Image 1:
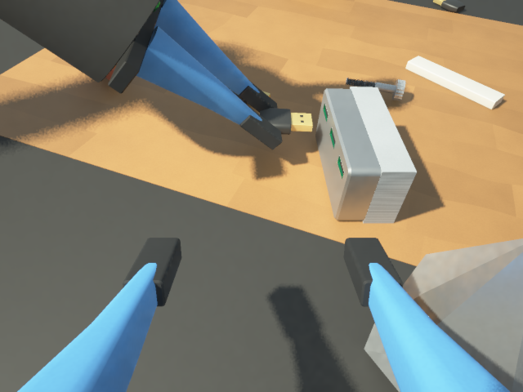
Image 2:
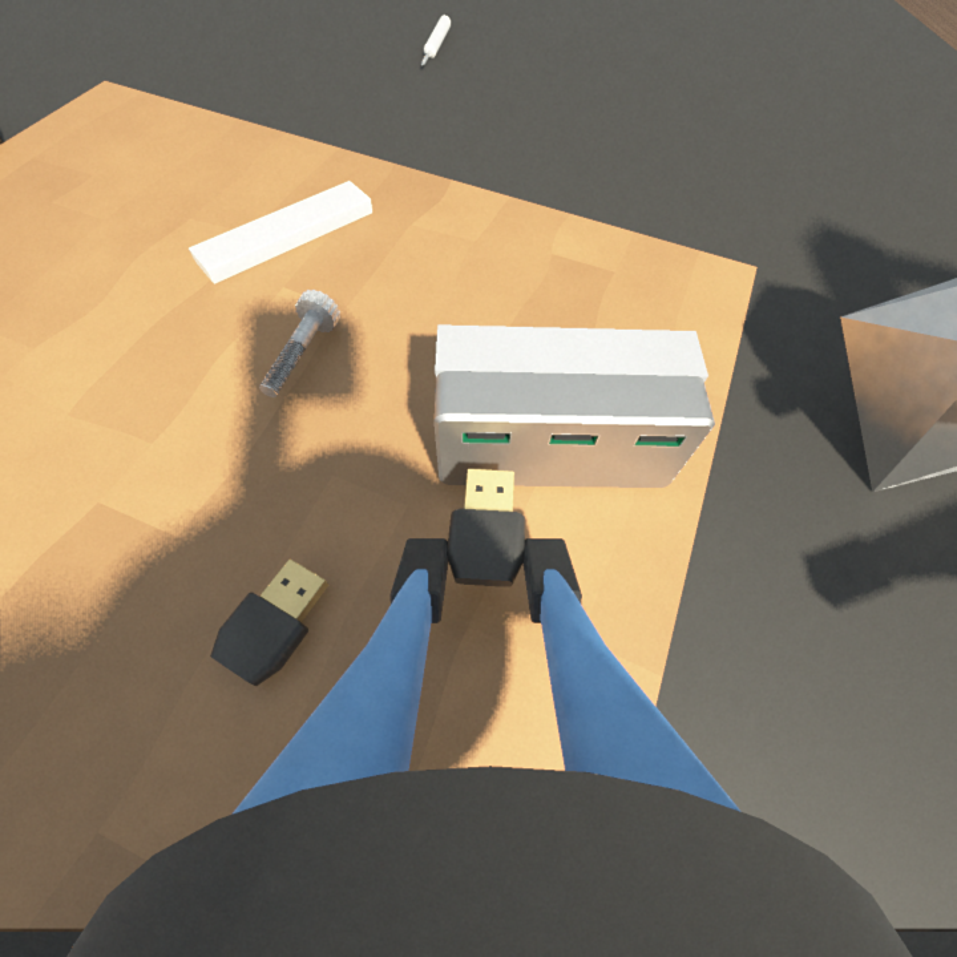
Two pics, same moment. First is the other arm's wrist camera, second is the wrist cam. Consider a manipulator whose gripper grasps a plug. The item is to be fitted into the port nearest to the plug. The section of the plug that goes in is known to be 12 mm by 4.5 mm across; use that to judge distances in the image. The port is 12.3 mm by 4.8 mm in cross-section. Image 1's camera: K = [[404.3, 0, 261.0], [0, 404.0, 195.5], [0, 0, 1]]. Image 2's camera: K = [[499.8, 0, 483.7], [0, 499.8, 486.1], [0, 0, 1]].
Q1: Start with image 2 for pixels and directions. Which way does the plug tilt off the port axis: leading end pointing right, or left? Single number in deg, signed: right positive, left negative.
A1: +3.9
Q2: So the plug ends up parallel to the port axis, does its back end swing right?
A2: yes
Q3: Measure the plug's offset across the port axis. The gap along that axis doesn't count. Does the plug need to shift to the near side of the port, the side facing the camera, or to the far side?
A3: near
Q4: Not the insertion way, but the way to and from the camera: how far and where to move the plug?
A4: 6.1 mm closer to the camera
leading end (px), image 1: (311, 122)
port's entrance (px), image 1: (325, 112)
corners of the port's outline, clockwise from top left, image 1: (324, 102), (328, 115), (326, 122), (323, 109)
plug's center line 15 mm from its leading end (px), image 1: (284, 121)
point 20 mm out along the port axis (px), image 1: (289, 111)
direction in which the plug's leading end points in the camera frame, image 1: [1.00, 0.04, 0.02]
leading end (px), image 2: (490, 473)
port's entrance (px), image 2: (486, 438)
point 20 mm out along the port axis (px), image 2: (486, 507)
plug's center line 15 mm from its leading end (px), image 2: (487, 526)
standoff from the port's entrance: 7.2 mm
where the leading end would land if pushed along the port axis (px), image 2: (490, 450)
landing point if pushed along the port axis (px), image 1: (324, 122)
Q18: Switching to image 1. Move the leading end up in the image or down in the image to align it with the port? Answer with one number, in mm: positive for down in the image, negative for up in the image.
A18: -5.7
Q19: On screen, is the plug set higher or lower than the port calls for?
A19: lower
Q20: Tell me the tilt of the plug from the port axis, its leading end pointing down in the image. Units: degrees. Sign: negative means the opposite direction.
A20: +1.5
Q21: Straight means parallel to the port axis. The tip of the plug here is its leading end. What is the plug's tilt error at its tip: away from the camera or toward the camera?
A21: The tip is off by 3.7° toward the camera.
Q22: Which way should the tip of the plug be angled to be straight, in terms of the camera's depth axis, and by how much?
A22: Away from the camera, 3.7°
